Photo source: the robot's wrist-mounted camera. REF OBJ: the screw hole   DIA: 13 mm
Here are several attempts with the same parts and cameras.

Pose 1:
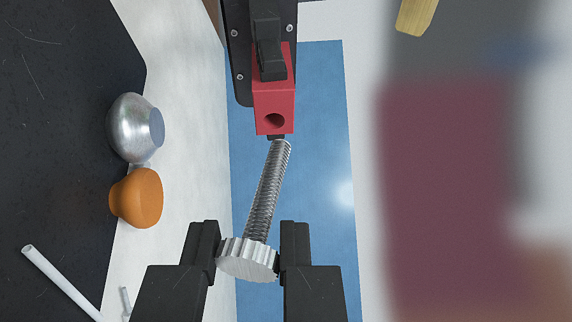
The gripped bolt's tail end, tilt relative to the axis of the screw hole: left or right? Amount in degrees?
15° left

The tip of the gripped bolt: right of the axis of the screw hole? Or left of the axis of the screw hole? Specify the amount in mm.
3 mm right

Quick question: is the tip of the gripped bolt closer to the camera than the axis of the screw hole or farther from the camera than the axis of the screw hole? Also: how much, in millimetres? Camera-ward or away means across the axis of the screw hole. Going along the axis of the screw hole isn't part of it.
5 mm farther

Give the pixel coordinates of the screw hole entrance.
[273, 121]

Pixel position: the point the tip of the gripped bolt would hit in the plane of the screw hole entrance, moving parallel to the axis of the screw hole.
[279, 126]

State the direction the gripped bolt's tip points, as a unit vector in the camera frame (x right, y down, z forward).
[0.20, -0.76, 0.61]

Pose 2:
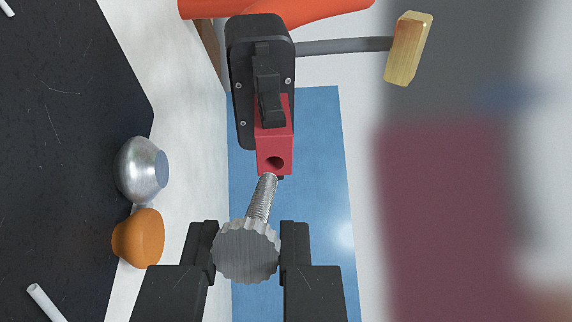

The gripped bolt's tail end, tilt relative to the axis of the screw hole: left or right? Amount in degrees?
8° left

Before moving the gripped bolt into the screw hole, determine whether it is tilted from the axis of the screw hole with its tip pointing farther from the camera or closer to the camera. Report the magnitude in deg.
22° farther

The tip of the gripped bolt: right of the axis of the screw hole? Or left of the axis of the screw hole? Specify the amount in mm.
4 mm left

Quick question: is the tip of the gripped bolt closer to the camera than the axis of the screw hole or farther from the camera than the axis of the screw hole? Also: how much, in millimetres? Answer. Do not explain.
3 mm farther

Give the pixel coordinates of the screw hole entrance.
[274, 163]

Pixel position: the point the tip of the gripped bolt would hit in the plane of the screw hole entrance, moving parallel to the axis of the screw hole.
[268, 167]

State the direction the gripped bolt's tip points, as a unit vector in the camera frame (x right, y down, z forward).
[0.08, -0.37, 0.92]

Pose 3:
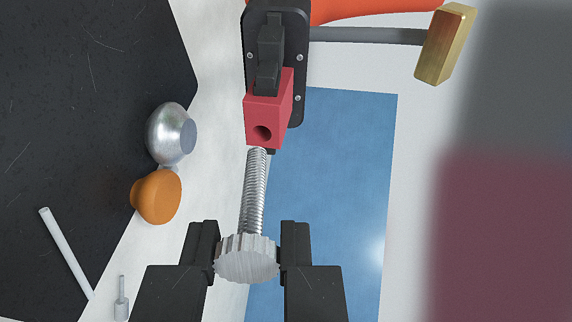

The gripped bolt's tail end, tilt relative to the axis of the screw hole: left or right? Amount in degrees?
10° right

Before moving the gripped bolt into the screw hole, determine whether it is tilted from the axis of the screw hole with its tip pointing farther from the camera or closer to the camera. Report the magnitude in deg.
4° farther

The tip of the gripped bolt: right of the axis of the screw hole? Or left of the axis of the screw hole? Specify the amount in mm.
2 mm right

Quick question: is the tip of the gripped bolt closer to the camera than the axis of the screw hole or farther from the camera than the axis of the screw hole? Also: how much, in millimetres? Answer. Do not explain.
1 mm closer

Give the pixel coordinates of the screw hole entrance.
[261, 133]

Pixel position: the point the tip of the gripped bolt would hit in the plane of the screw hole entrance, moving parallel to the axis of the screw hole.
[264, 133]

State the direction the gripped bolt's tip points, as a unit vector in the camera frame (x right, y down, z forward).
[0.00, -0.68, 0.73]

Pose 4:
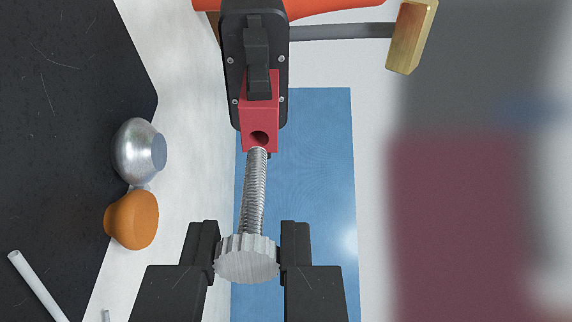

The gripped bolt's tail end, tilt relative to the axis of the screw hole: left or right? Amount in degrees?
0°

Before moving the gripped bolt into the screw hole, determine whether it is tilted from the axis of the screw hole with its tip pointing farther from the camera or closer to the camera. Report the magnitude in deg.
0°

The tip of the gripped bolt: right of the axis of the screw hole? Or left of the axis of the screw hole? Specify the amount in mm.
0 mm

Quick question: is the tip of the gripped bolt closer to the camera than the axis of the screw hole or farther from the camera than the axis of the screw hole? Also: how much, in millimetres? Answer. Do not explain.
0 mm

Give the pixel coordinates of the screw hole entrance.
[258, 138]

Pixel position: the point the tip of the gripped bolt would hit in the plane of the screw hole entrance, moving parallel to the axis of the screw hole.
[258, 138]

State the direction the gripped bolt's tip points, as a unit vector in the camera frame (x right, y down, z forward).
[0.00, -0.68, 0.73]

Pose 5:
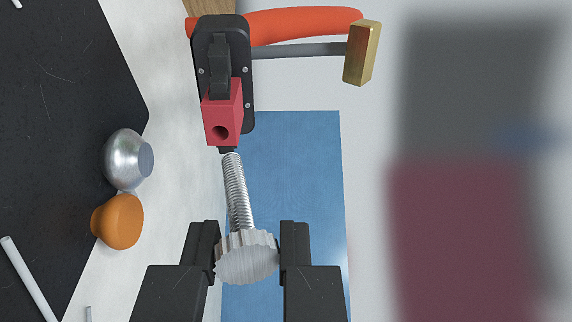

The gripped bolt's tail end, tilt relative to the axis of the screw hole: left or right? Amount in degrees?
13° right

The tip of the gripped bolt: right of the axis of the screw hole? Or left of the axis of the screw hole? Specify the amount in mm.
11 mm right

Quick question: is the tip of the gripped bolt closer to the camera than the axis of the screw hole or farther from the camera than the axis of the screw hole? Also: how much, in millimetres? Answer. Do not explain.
16 mm closer

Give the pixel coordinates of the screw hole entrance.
[219, 133]

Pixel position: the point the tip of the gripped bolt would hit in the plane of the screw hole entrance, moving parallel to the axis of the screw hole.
[239, 119]

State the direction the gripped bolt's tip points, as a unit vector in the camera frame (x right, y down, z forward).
[-0.23, -0.61, 0.76]

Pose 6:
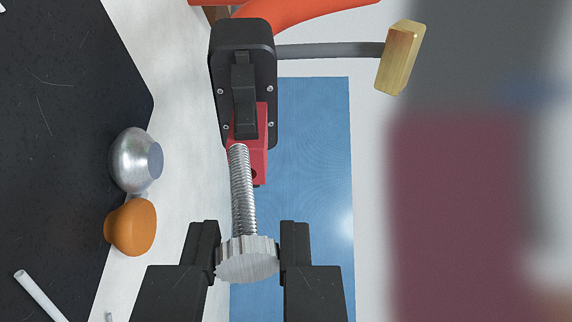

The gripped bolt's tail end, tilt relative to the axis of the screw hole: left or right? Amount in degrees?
9° right

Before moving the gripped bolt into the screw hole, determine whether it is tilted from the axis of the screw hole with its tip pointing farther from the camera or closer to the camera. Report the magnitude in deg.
2° farther

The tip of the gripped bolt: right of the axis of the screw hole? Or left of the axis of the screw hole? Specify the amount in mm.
7 mm left

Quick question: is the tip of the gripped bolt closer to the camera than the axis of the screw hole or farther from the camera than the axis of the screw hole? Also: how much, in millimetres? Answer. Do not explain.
26 mm closer

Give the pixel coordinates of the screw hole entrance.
[246, 173]

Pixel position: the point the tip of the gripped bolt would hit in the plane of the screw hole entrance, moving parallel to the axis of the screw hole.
[239, 144]

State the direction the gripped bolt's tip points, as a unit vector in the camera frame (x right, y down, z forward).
[-0.16, -0.72, 0.68]

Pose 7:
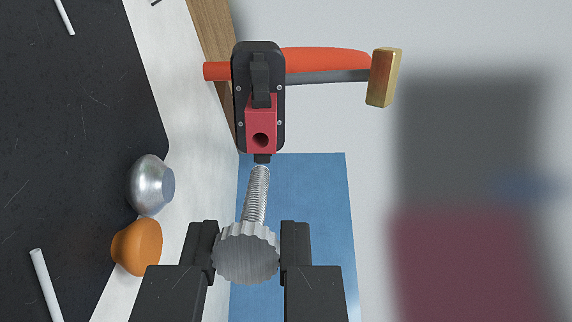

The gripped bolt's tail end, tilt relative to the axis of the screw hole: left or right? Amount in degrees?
1° left

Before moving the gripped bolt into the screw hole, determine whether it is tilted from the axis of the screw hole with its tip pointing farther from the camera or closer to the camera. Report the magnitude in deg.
1° farther

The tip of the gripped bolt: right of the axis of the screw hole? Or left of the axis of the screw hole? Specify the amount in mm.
3 mm right

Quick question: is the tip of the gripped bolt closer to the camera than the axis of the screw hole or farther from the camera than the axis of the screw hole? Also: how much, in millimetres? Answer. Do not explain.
2 mm closer

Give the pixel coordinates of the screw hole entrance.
[260, 140]

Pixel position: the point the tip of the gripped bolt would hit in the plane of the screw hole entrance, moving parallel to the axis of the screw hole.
[264, 138]

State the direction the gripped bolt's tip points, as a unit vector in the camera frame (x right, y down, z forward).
[0.01, -0.46, 0.89]

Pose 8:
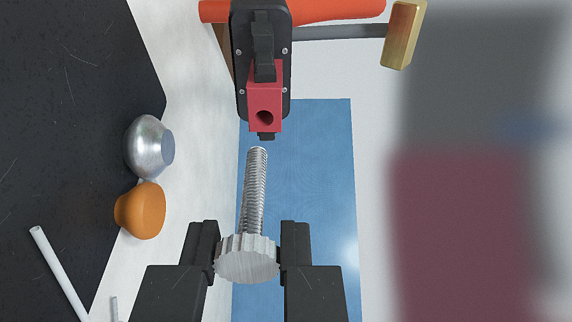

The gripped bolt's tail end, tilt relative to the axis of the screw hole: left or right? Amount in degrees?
1° right

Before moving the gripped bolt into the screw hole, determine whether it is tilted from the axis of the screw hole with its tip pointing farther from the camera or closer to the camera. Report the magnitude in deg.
3° closer

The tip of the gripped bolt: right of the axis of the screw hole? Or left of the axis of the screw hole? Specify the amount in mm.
2 mm left

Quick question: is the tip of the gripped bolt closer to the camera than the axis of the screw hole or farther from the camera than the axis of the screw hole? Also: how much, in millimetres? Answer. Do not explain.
1 mm closer

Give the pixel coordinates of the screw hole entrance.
[264, 118]

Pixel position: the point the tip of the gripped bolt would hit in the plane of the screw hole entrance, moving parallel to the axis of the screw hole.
[261, 117]

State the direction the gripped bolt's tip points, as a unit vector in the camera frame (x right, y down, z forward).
[0.00, -0.68, 0.73]
